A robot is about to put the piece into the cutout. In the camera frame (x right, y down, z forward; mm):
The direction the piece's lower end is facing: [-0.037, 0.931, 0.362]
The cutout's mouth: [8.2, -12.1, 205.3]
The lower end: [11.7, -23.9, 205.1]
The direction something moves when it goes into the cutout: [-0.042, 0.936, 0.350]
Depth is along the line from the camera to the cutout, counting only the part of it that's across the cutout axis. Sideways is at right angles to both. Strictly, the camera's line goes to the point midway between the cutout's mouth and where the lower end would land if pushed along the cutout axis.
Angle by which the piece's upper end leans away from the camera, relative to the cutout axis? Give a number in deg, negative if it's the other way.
-1
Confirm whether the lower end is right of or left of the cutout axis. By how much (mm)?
right, 3 mm
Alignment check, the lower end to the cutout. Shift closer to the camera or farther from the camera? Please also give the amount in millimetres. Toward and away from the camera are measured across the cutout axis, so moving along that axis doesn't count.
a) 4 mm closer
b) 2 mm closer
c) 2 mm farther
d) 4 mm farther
a
